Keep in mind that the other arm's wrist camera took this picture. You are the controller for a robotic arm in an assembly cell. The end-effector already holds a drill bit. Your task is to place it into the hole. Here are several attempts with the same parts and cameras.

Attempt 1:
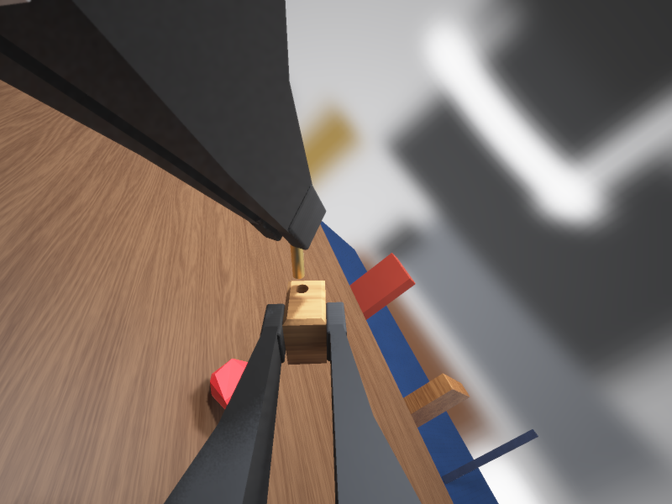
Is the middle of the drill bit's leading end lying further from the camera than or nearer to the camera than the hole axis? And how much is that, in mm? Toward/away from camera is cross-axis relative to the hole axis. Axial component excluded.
Further, 2.1 mm

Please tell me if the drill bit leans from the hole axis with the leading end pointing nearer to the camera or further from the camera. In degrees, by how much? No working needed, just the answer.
Nearer, 1°
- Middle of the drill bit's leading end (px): (298, 276)
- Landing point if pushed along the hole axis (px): (299, 286)
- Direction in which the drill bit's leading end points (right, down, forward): [-0.02, 0.83, 0.56]
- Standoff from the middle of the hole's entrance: 6.2 mm

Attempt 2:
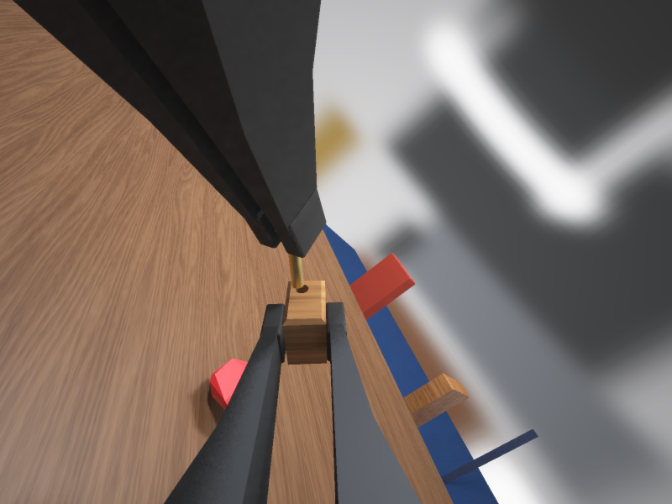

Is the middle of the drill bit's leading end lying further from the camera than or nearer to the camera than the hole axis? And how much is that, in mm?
Nearer, 3.5 mm

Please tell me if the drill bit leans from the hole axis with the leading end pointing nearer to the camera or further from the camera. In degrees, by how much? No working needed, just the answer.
0°
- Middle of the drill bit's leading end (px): (297, 285)
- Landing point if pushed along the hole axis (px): (298, 294)
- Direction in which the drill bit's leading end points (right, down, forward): [-0.01, 0.82, 0.57]
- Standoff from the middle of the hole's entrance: 5.5 mm

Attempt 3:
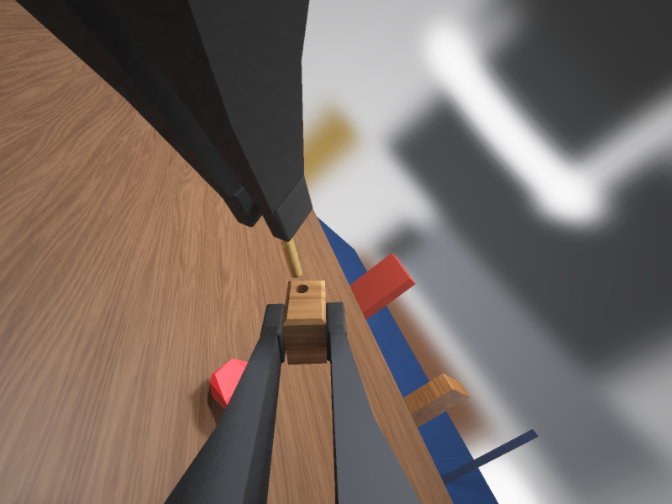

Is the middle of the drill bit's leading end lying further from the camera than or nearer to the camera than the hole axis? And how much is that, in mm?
Nearer, 2.4 mm

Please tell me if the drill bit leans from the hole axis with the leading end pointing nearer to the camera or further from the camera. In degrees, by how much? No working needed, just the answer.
Nearer, 13°
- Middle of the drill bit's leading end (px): (297, 275)
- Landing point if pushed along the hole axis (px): (298, 292)
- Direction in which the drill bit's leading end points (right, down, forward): [0.19, 0.90, 0.39]
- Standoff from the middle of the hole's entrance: 10.3 mm

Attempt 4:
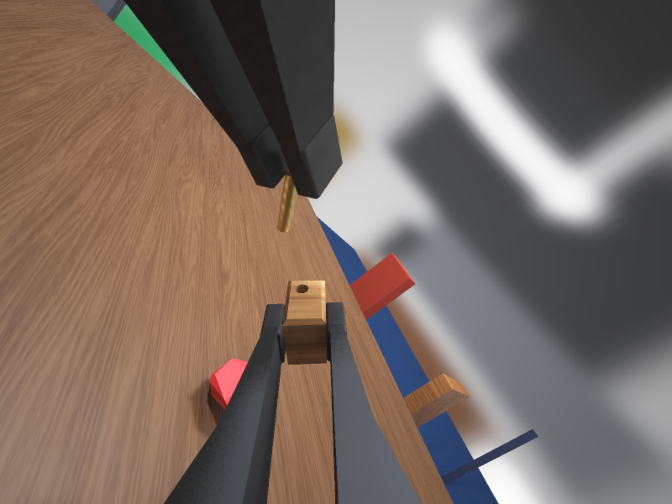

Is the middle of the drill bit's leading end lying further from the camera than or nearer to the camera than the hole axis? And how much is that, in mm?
Further, 4.7 mm

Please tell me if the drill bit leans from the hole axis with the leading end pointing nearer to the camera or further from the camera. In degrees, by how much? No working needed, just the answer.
Further, 15°
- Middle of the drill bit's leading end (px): (283, 228)
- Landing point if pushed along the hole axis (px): (289, 283)
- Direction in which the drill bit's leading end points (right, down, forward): [-0.26, 0.65, 0.72]
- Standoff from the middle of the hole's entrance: 30.6 mm

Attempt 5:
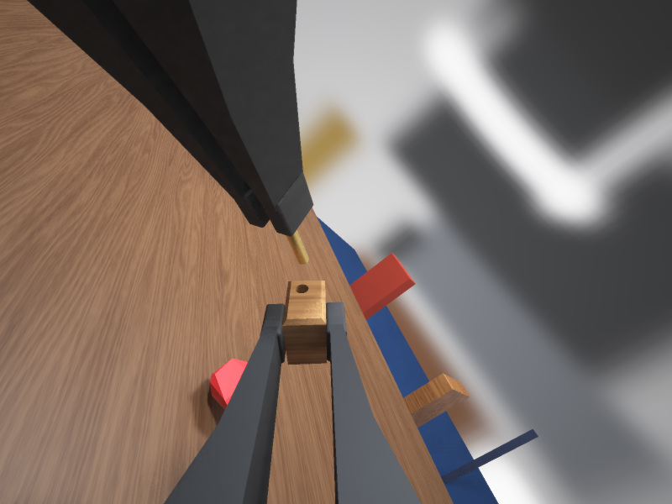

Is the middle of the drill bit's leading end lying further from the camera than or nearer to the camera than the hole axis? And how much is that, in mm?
Further, 10.4 mm

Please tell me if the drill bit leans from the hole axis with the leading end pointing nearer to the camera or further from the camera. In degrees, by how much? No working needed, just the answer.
Further, 4°
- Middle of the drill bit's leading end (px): (303, 261)
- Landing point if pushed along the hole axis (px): (304, 274)
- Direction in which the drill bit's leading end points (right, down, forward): [0.24, 0.73, 0.64]
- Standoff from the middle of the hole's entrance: 8.4 mm
